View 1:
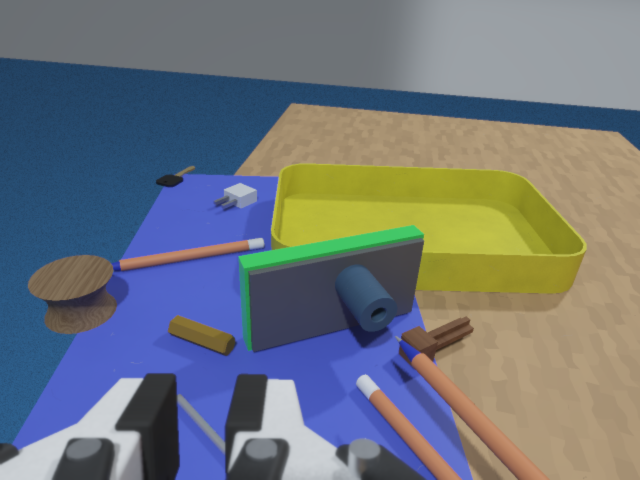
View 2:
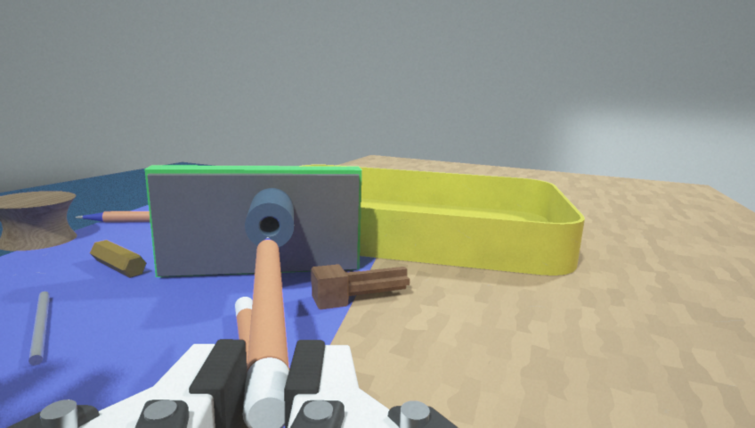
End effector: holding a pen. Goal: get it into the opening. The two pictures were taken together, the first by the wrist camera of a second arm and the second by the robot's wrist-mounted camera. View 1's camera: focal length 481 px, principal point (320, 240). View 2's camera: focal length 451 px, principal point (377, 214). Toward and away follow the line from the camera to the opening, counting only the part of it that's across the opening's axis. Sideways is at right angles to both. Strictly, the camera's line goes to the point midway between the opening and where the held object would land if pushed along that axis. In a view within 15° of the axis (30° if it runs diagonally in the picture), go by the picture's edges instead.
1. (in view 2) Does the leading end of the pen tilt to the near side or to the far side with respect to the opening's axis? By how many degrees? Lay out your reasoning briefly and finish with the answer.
If it were straight, the pen would be seen about 18° from end-on
It's seen about 14° from end-on
Its rear end leans 18 - 14 = 4° to the near side, so its leading end points to the far side
Answer: 4 degrees to the far side
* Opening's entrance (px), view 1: (378, 315)
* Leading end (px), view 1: (395, 336)
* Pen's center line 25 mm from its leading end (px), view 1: (421, 363)
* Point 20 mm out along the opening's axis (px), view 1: (395, 336)
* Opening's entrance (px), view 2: (269, 226)
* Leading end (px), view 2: (267, 238)
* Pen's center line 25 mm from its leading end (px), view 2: (267, 251)
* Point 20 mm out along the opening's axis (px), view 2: (267, 238)
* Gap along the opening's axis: 19.7 mm
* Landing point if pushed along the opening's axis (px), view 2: (269, 226)
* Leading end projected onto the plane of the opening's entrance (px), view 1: (378, 315)
